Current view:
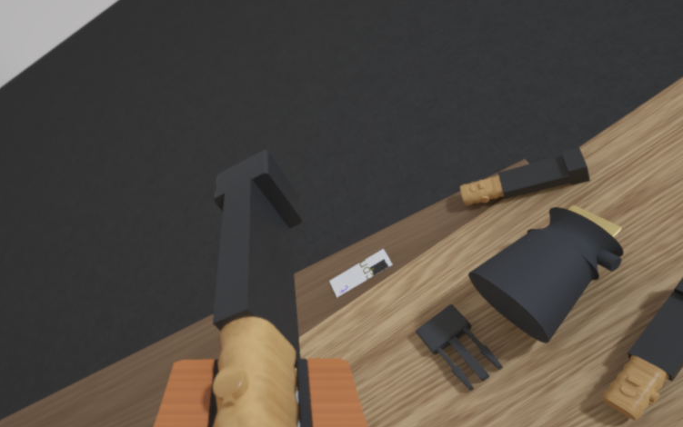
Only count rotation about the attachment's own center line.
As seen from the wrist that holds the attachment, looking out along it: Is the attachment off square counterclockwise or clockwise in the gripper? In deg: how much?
counterclockwise, 30°
